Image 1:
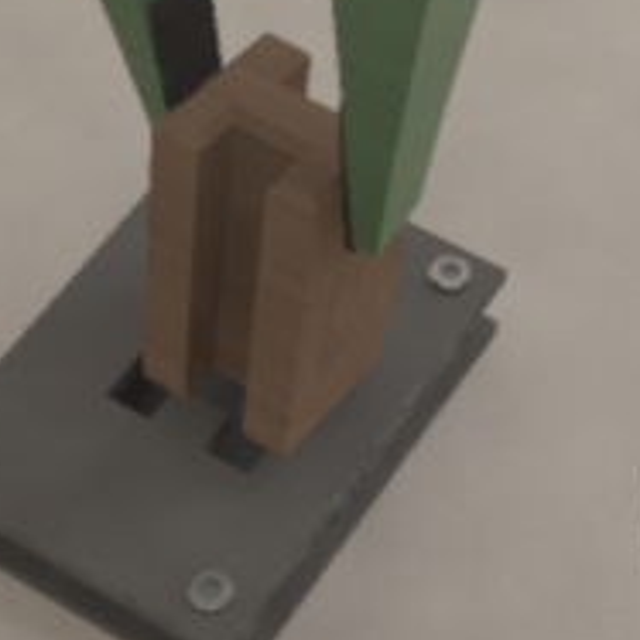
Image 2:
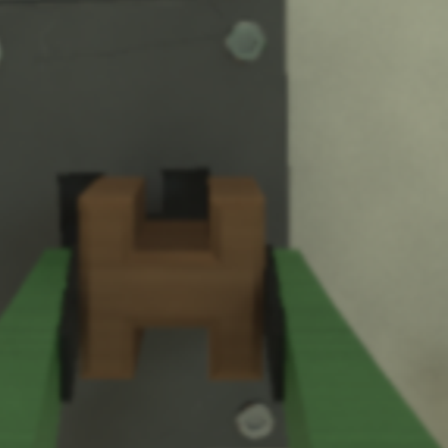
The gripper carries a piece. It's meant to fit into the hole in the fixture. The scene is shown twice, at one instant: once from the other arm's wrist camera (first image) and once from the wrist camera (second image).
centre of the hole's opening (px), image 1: (224, 374)
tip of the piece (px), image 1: (262, 371)
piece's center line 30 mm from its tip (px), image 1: (283, 183)
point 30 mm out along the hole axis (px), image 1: (215, 219)
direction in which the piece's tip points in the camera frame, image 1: [-0.09, 0.59, 0.80]
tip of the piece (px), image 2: (176, 251)
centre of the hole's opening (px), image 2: (137, 245)
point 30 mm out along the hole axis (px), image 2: (129, 311)
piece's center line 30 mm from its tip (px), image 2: (172, 279)
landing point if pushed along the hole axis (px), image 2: (176, 242)
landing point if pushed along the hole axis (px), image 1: (262, 393)
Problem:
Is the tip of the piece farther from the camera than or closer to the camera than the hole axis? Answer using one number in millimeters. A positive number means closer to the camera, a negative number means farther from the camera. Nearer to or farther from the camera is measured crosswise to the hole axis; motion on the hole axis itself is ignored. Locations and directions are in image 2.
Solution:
+0.7
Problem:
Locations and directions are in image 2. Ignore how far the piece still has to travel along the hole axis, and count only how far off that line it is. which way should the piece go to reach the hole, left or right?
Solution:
left
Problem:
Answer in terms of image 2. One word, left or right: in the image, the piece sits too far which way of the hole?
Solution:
right
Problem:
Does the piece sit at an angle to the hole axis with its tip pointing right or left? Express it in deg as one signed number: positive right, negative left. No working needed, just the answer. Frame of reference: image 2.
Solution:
+1
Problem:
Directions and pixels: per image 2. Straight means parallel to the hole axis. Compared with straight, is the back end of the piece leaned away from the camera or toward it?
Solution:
Toward the camera
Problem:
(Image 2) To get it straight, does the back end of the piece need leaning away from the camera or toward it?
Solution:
Away from the camera
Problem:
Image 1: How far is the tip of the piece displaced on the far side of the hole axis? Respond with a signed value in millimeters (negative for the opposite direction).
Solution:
-3.1
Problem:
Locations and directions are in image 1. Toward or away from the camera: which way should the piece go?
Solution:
Away from the camera
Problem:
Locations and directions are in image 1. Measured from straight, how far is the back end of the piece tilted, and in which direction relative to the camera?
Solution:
8°, away from the camera
